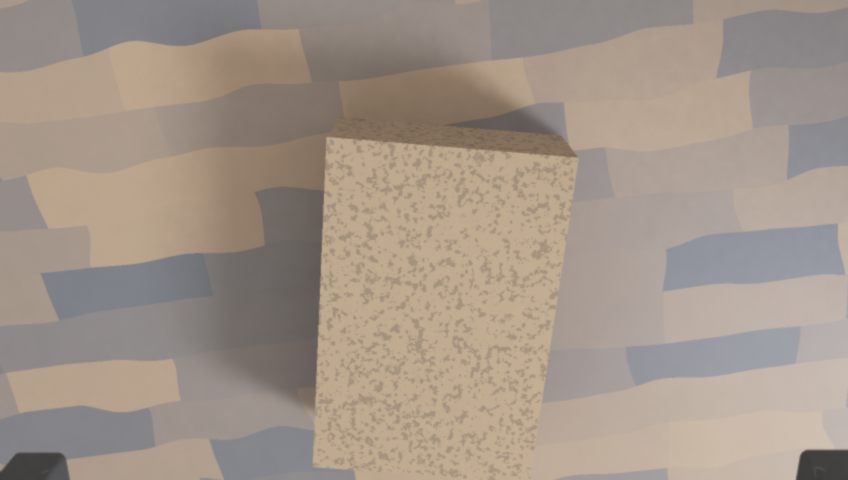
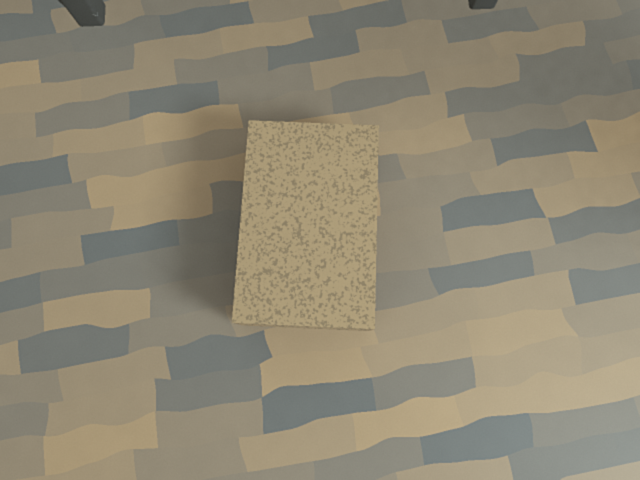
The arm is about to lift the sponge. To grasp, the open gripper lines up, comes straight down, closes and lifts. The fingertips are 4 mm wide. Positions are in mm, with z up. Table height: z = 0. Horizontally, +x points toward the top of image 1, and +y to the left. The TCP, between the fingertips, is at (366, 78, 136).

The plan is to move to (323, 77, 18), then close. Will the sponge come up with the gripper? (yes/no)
yes

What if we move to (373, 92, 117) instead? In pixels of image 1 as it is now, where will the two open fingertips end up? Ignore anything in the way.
(30, 360) and (657, 357)

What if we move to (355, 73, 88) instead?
(211, 372) and (702, 370)

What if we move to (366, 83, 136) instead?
(30, 472) and (755, 469)
